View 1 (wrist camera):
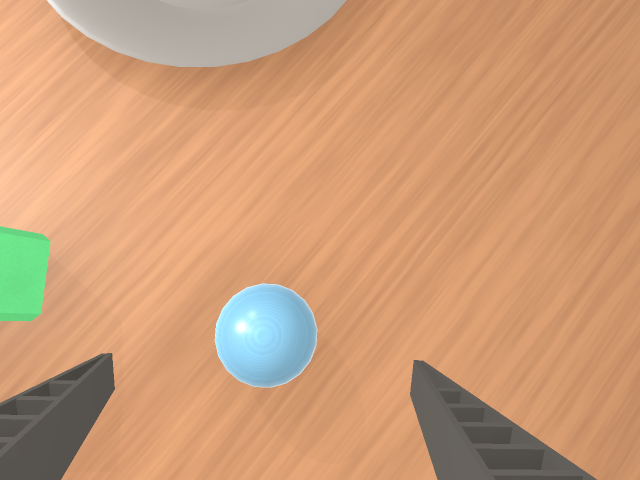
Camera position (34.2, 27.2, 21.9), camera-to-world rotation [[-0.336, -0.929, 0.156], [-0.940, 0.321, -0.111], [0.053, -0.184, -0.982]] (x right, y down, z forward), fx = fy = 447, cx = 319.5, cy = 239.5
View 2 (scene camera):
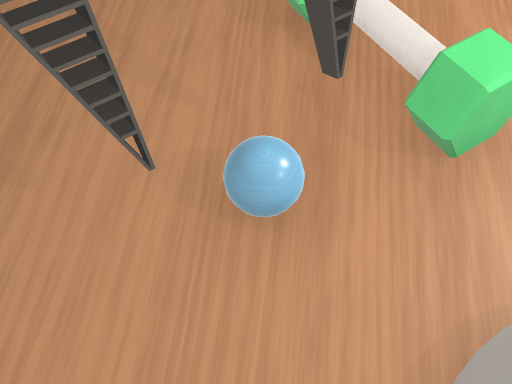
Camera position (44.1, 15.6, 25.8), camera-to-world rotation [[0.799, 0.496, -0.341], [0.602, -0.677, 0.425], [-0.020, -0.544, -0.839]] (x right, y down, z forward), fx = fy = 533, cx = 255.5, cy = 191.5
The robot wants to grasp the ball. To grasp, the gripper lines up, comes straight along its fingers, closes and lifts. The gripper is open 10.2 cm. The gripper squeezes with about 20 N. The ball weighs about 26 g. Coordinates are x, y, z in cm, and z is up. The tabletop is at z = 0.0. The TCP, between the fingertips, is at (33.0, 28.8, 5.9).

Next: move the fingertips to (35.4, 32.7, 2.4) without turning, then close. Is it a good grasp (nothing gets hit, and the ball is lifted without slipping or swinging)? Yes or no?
No

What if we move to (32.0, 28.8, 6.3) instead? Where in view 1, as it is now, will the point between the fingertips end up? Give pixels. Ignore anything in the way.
(273, 403)

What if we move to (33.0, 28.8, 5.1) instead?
(266, 372)
